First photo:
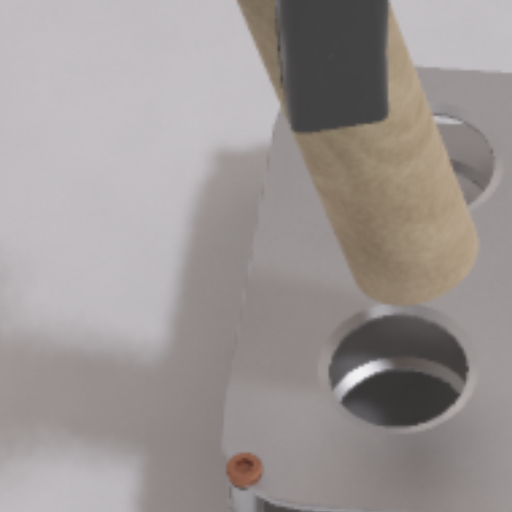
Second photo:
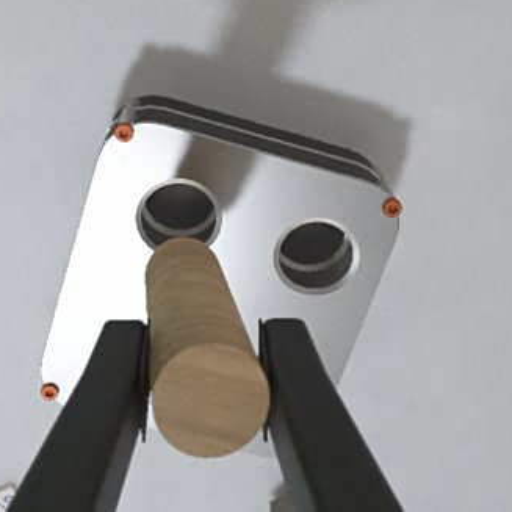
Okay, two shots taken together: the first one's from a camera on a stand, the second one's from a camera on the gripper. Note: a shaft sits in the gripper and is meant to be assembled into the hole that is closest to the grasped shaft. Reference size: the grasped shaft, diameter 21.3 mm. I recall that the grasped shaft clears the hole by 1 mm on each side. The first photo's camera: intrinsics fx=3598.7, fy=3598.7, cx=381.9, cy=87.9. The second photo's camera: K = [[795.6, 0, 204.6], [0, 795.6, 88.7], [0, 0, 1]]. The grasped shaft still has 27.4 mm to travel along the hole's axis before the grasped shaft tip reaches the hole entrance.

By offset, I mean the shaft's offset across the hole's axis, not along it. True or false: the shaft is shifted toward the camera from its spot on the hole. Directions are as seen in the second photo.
False
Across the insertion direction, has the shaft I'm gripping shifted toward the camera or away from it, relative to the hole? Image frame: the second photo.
It has shifted away from the camera.
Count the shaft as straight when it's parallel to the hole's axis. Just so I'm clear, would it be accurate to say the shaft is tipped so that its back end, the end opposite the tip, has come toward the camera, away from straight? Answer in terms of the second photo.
Yes
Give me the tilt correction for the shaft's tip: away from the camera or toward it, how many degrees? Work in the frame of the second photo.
Toward the camera, 12°
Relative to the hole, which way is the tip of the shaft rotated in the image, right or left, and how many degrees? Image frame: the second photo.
Left, 5 degrees
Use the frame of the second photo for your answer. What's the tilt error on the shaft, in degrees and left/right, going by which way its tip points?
5° left
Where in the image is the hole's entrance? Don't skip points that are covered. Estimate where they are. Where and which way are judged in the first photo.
(398,367)
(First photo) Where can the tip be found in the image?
(414,254)
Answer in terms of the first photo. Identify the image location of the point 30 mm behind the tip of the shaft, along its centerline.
(365,132)
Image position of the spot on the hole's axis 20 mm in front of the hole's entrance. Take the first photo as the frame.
(394,295)
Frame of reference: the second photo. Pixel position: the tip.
(182,275)
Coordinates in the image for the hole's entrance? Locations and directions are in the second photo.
(178,219)
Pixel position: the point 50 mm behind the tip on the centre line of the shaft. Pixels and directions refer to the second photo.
(198,345)
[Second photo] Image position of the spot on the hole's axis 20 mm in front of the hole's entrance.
(176,249)
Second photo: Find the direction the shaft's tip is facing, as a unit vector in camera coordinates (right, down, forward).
[-0.09, -0.06, 0.99]
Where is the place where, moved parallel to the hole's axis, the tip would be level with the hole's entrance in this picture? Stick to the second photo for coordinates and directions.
(185,231)
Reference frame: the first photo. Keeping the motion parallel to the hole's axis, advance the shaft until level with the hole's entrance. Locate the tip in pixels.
(419,354)
